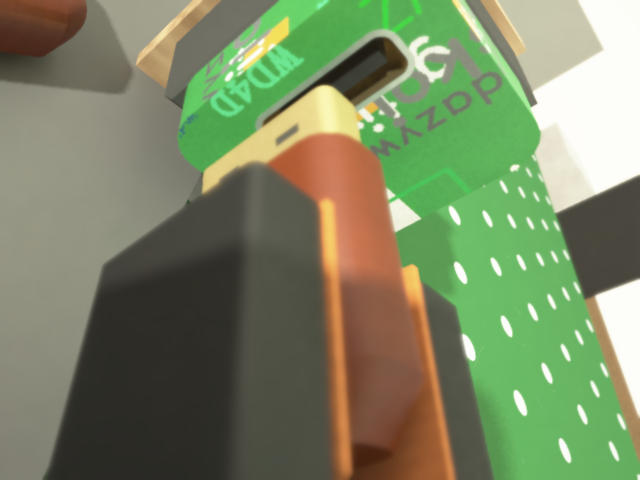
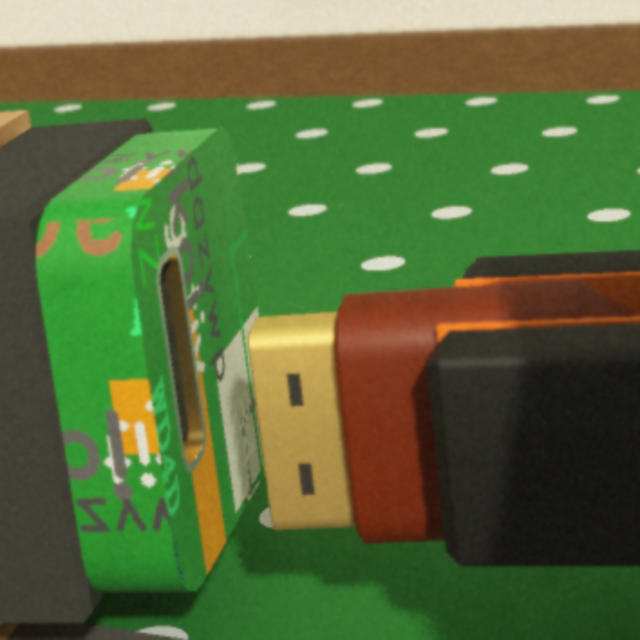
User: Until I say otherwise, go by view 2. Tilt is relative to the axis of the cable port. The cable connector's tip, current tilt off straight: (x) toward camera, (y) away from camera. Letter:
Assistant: x
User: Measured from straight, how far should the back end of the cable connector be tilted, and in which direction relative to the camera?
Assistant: 4°, toward the camera
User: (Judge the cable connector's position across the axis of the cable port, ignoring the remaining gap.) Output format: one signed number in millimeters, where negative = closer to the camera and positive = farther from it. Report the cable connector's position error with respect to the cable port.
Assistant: -3.1
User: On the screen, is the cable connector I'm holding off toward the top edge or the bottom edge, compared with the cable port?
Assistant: bottom
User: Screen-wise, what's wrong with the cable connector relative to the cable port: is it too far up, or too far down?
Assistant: It's too far down on the screen.
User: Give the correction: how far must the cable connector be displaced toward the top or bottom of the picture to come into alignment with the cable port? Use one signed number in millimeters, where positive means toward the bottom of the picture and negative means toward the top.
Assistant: -7.8 mm
